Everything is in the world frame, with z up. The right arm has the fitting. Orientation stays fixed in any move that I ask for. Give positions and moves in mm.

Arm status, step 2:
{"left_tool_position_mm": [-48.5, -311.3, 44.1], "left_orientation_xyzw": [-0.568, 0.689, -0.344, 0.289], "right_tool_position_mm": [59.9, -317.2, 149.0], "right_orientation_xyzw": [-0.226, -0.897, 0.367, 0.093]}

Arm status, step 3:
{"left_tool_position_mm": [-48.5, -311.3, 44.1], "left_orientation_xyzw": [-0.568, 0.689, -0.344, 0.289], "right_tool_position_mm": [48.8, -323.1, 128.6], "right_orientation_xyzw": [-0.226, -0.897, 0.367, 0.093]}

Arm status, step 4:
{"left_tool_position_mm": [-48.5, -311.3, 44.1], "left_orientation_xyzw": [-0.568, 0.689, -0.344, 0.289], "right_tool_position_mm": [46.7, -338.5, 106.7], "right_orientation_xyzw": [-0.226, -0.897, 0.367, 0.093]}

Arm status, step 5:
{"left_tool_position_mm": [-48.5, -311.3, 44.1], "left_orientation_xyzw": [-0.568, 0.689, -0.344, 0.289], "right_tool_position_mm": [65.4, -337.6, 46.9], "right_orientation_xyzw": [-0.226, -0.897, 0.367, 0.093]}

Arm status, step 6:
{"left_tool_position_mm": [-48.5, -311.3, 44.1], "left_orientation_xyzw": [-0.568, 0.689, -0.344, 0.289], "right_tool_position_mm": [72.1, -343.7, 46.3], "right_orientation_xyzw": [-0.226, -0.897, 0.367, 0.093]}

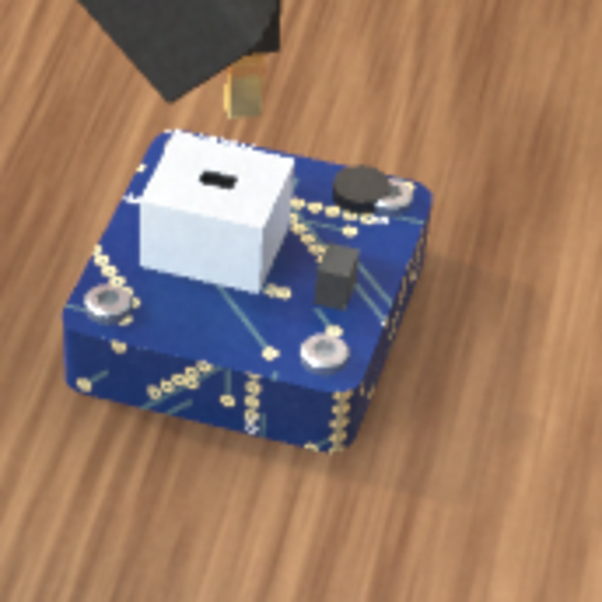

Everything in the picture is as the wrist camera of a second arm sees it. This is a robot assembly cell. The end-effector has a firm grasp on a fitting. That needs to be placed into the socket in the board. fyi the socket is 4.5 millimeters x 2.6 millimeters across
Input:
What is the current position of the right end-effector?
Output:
[72.1, -343.7, 46.3]
